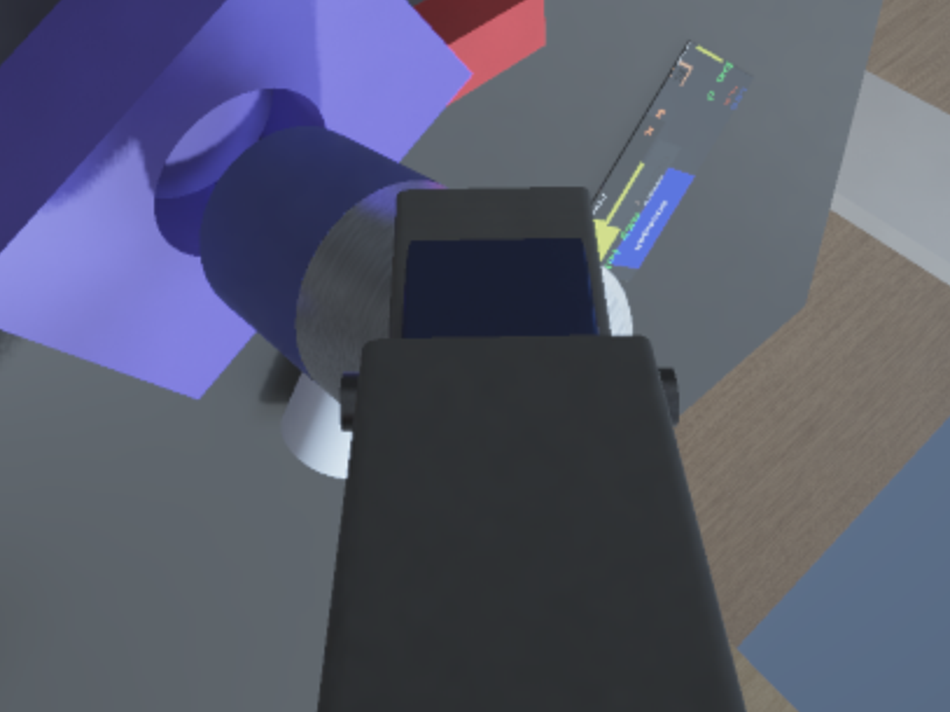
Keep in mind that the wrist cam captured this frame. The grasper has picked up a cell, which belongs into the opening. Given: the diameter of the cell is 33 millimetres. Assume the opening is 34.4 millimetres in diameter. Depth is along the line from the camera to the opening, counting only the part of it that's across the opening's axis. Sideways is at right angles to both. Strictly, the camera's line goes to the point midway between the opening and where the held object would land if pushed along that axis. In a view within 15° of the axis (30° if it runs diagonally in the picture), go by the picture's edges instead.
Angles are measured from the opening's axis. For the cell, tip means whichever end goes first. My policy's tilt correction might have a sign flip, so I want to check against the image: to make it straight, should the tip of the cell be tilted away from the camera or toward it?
The tip should be tilted toward the camera.

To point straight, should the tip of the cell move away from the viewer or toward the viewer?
toward
